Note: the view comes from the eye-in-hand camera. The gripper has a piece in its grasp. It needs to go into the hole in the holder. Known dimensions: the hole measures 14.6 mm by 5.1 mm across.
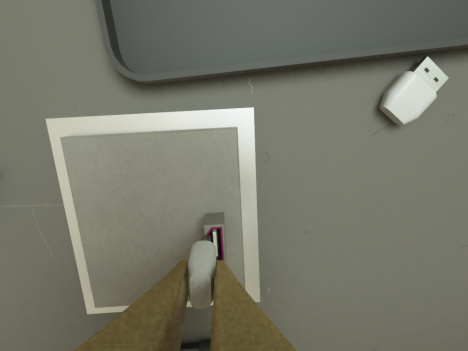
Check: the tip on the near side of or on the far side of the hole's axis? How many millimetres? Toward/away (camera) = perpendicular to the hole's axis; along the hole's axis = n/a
far side, 3 mm

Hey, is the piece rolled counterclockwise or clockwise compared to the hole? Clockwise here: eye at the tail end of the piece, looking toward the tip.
clockwise

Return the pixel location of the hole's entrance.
(215, 245)

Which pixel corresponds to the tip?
(205, 250)

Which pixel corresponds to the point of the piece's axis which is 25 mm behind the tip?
(200, 288)

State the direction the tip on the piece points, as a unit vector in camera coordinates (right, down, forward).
[-0.04, -0.23, 0.97]

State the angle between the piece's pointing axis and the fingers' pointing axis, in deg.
0°

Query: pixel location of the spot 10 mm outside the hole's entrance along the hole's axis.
(214, 258)

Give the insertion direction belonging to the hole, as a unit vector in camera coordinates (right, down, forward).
[-0.04, -0.24, 0.97]

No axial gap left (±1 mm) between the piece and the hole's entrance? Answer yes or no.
yes

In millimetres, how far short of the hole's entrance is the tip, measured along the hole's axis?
0 mm

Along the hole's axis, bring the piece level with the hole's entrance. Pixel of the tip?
(205, 250)
